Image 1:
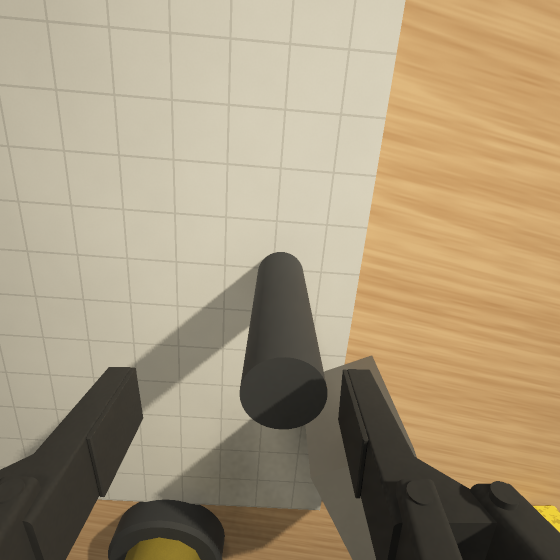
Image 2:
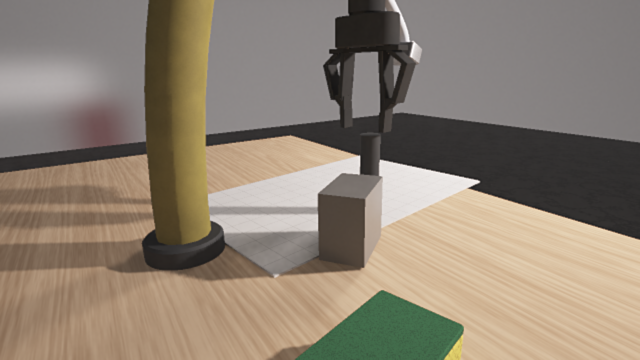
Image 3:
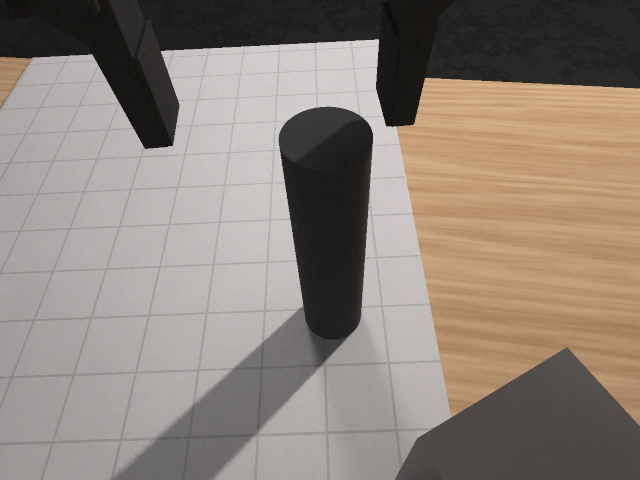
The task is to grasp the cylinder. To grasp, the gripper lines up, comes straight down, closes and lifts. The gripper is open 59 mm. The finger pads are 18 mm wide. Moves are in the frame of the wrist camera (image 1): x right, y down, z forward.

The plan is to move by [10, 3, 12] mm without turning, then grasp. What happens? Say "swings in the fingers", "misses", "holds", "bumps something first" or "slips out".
holds
